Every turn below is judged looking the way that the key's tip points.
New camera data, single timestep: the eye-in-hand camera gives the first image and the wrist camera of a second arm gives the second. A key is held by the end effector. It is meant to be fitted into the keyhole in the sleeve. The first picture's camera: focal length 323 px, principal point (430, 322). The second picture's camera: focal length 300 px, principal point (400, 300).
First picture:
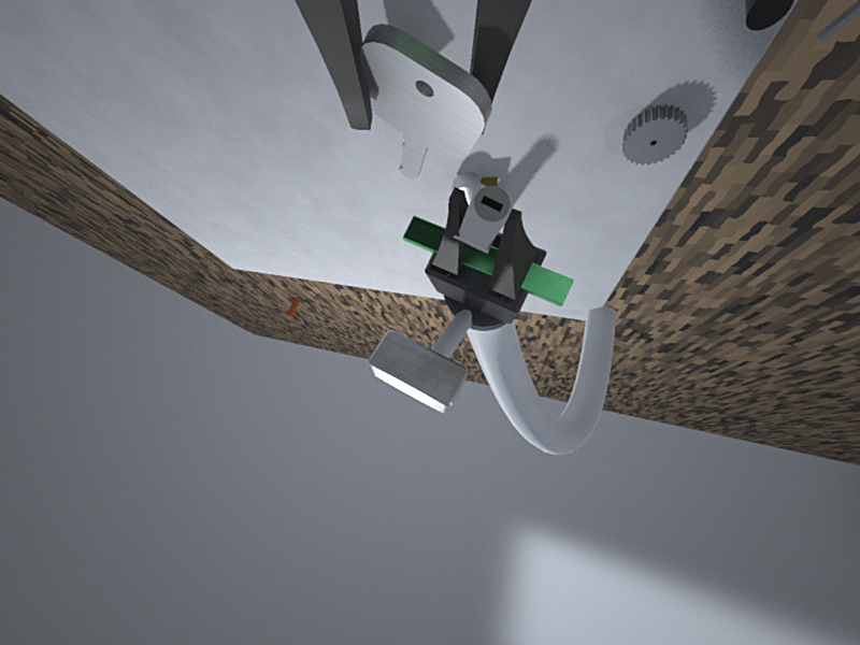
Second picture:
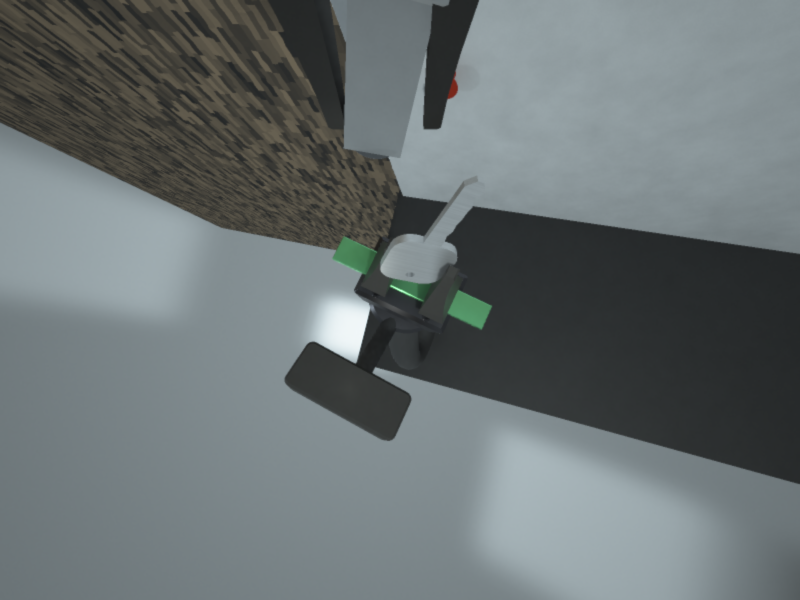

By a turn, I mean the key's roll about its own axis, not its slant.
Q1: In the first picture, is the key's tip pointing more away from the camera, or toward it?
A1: Away
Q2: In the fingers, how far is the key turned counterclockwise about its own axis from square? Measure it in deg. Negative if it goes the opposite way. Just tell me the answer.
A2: -22.9
